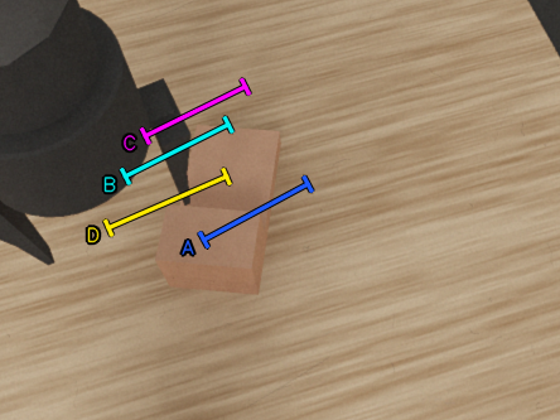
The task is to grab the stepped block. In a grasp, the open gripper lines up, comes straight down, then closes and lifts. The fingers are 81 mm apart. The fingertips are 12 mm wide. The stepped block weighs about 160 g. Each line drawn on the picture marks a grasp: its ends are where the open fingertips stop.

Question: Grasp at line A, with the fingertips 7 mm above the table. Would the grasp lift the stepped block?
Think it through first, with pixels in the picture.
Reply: Open fingertips: (203, 239) and (307, 184)
Way in: a finger hits the stepped block at (193, 222).
Answer: No
